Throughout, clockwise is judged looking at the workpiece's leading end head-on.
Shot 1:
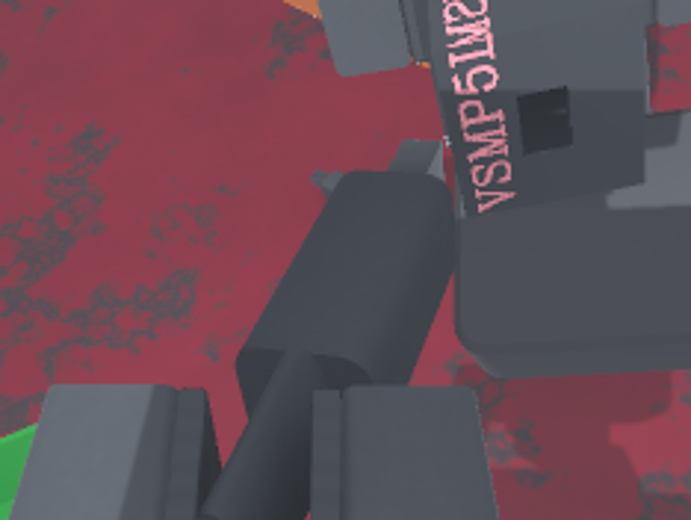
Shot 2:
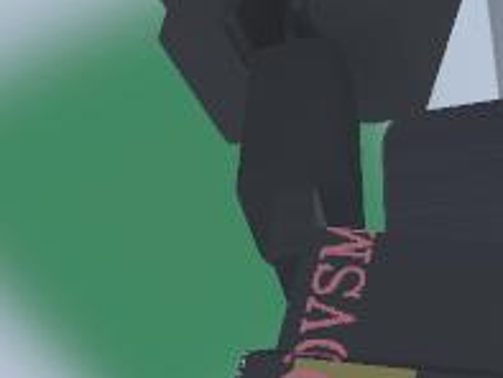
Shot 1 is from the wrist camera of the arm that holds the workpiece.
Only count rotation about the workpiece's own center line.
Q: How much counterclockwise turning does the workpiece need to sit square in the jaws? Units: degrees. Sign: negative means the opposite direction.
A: +7
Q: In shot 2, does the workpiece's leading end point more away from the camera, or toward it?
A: toward
